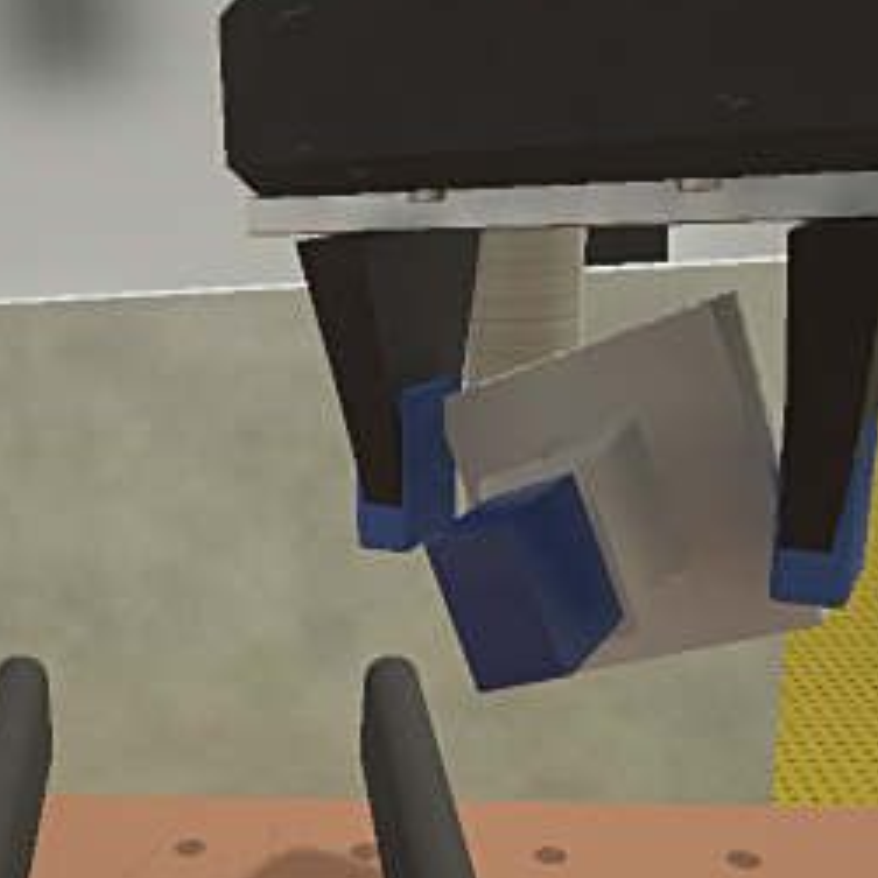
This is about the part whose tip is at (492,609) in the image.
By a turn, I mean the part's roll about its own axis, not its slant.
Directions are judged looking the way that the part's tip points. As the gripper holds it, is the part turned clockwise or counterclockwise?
clockwise

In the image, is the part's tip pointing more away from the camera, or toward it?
toward

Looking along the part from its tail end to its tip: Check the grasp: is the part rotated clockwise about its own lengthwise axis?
yes

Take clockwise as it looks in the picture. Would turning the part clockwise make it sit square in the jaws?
yes

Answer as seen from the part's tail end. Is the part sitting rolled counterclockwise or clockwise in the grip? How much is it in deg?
clockwise, 22 deg
